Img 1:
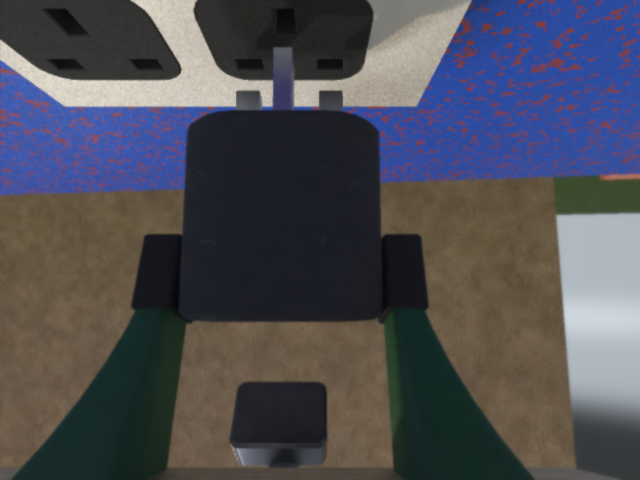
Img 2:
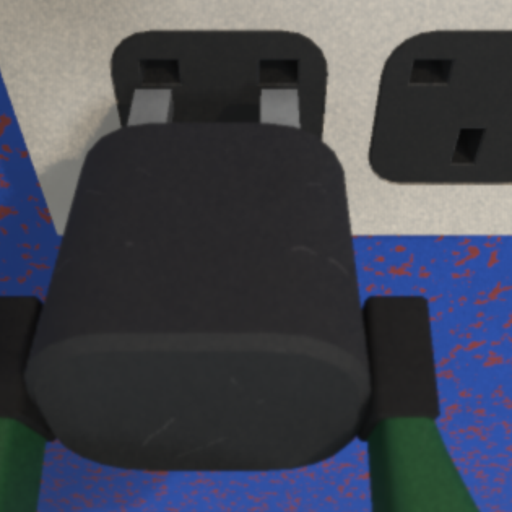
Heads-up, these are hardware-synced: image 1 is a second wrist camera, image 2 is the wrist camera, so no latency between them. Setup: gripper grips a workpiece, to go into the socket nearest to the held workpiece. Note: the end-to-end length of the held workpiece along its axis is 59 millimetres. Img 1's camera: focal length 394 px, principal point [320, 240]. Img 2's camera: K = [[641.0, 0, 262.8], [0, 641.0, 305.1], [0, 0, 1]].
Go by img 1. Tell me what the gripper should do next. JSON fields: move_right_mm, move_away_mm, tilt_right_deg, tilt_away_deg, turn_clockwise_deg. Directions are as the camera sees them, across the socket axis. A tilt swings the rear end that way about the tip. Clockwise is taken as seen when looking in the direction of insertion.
{"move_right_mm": 0.0, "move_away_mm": 0.0, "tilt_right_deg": 0, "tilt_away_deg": 0, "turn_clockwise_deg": 0}

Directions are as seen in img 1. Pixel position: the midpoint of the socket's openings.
[287, 43]

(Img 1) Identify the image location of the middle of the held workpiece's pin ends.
[287, 74]

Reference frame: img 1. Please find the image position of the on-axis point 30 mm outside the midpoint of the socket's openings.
[286, 159]

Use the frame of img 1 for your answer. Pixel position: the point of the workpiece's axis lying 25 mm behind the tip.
[285, 172]

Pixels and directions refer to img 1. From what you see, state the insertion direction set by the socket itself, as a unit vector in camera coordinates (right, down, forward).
[0.00, -0.99, 0.13]

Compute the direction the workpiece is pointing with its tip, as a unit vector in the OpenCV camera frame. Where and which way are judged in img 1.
[0.00, -0.99, 0.13]

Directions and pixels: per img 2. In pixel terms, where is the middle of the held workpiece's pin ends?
[219, 142]

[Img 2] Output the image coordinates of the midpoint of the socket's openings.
[221, 116]

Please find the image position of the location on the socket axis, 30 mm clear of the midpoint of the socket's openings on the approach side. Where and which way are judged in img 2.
[214, 222]

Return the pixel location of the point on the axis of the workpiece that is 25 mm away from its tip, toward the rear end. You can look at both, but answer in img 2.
[213, 236]

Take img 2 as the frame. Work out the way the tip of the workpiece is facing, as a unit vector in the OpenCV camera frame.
[0.00, -0.78, 0.63]

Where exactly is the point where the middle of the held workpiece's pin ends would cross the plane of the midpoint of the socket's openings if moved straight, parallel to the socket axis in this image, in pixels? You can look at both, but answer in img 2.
[221, 116]

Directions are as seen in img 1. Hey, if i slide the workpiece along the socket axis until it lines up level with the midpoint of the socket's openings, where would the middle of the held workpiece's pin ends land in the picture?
[287, 43]
